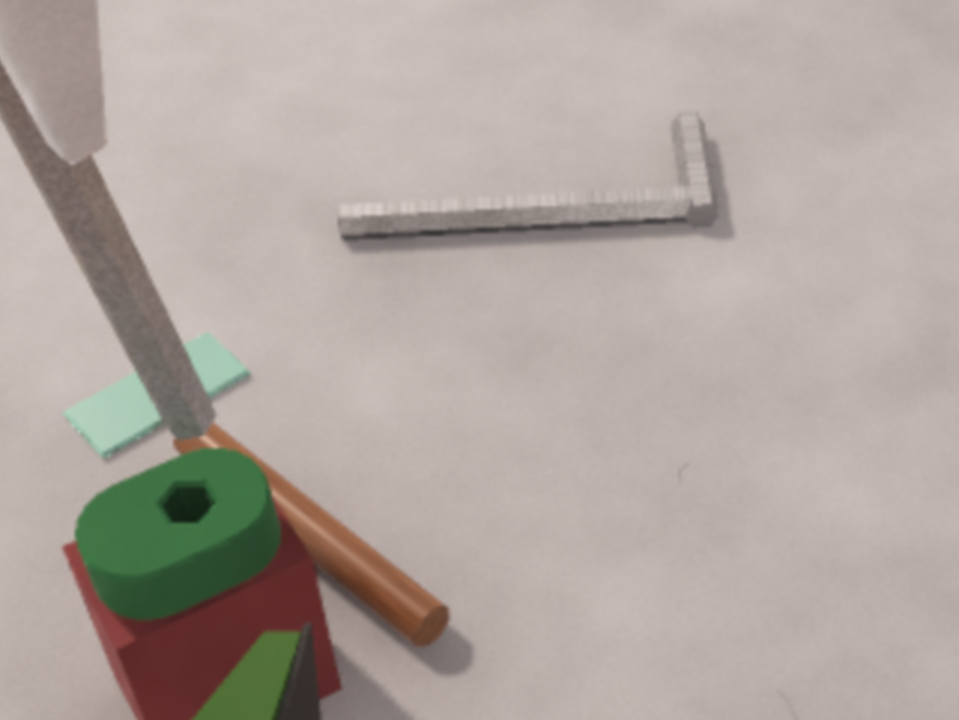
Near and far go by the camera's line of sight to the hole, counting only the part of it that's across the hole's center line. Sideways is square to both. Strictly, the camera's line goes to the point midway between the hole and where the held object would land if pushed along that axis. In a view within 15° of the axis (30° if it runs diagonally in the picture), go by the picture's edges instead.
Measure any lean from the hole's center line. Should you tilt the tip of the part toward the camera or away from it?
toward
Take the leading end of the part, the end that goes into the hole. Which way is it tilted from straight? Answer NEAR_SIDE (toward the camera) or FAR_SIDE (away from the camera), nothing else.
FAR_SIDE
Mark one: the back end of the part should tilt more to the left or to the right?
right
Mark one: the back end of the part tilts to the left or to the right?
left
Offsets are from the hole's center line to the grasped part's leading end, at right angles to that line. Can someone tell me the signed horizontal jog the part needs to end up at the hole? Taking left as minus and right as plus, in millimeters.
-3.9 mm
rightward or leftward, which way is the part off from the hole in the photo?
rightward
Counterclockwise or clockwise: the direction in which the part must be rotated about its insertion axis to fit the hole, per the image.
clockwise
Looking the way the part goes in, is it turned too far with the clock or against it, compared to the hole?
Against it
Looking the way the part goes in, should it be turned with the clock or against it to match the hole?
With it
